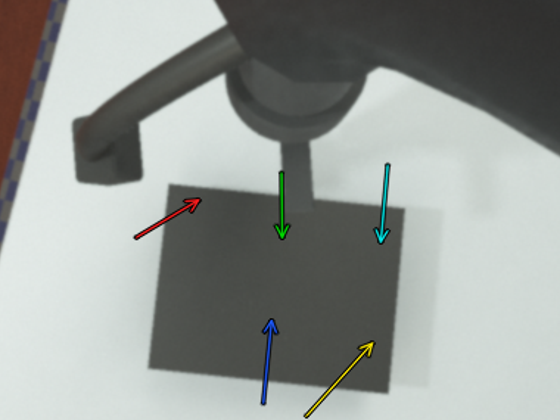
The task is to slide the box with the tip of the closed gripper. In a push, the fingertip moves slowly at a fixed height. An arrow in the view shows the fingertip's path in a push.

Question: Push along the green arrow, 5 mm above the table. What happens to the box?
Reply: It slides along with almost no turn.
